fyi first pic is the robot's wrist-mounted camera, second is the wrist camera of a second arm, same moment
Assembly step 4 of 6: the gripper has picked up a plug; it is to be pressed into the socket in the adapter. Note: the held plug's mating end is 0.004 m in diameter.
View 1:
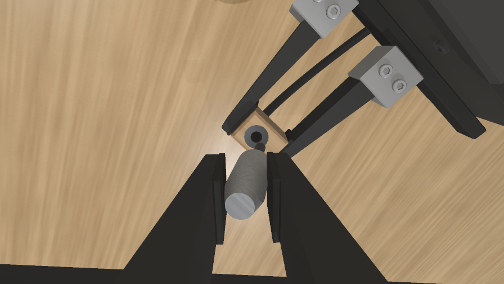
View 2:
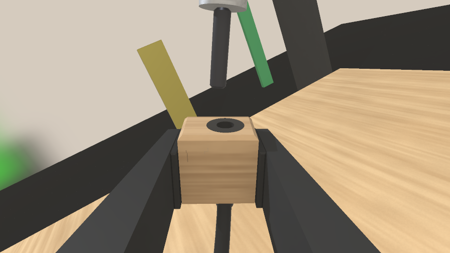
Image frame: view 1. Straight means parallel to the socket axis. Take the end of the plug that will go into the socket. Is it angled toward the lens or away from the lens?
Toward the lens
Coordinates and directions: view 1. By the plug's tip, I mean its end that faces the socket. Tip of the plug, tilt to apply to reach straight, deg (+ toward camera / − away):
-1.7°
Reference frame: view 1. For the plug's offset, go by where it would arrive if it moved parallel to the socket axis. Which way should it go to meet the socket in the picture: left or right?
Left
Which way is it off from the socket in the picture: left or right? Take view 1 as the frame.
Right
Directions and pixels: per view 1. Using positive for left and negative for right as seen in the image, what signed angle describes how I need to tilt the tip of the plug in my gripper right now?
7.1°
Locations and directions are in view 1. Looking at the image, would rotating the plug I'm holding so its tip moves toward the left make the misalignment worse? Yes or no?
No
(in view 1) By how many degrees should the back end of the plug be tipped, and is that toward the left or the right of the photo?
7.1°, toward the right.
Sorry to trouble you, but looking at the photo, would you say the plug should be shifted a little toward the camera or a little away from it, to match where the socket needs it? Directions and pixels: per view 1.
toward
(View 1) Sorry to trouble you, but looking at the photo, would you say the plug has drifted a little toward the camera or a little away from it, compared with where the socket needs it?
away
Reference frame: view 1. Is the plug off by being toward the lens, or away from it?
Away from the lens, 1.3 mm.
